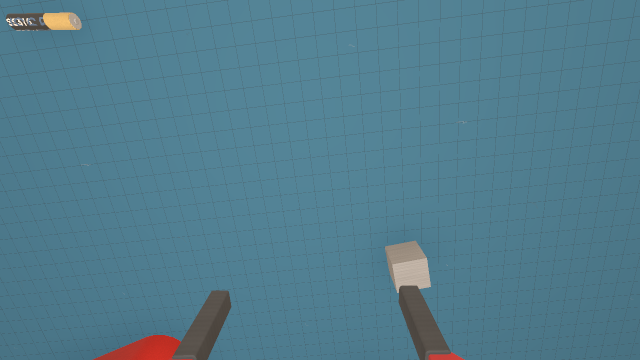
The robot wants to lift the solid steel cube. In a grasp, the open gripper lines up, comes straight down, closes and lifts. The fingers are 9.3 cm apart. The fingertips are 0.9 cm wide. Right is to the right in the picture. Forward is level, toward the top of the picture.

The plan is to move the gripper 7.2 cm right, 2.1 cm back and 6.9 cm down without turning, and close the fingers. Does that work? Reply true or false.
true

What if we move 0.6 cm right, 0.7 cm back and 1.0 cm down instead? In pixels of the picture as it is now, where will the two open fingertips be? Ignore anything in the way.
(247, 298) and (403, 294)

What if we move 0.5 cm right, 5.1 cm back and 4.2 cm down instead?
(262, 315) and (385, 312)
